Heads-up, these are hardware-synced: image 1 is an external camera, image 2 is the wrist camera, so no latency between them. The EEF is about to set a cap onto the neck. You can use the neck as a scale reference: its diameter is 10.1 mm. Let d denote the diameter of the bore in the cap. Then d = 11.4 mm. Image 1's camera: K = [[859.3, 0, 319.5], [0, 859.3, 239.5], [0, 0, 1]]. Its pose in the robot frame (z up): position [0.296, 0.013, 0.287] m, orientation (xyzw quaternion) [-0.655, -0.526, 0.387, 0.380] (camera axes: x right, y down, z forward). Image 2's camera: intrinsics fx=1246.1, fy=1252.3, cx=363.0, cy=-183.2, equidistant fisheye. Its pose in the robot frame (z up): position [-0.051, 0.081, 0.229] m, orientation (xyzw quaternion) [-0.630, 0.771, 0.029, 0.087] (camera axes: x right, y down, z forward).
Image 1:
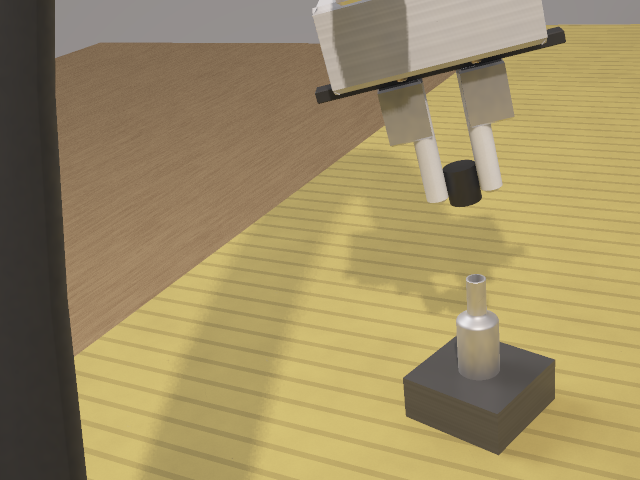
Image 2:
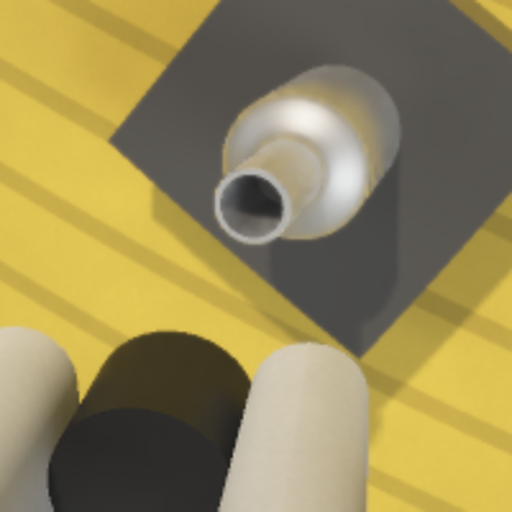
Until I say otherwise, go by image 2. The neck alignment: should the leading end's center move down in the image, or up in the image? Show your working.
Leading end at (175, 405), neck at (251, 206)
Gap along the axis ≈ 38.6 mm
Pushed straight on, it lands at (270, 291)
Its miss has a component of 83.9 px down in the image
Scale that way ≈ 7.54 px/mm
Offset = 83.9 / 7.54 = 11.1 mm
Answer: Up

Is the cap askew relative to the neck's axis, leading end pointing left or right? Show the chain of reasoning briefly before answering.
Leading end at (175, 405)
10 mm back along its center line: (158, 448)
If it were straight, that would be at (141, 444)
The difference has a component of 16.4 px right
At about 10.52 px/mm, that's 16.4 / 10.52 = 1.6 mm
Its back end leans asin(1.6 / 10) = 9° that way, so its leading end points left
Answer: Left
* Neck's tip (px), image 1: (475, 278)
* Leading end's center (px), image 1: (466, 200)
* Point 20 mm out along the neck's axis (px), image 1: (474, 242)
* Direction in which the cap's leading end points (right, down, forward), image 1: [0.26, 0.89, 0.37]
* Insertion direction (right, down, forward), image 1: [0.11, 0.90, 0.41]
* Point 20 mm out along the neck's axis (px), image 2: (205, 248)
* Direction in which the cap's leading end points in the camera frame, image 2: [0.02, 0.04, 1.00]
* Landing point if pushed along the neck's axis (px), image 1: (468, 268)
